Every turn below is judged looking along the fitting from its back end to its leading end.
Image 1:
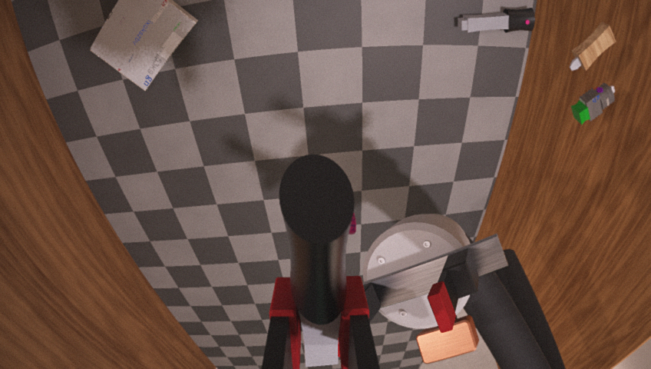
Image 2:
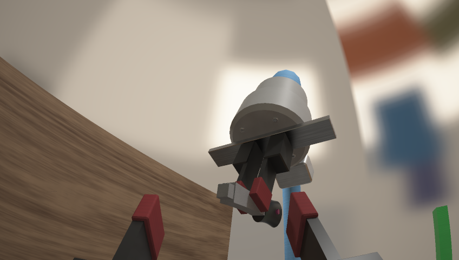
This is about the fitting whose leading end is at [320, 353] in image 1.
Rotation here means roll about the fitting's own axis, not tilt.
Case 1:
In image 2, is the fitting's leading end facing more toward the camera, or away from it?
toward
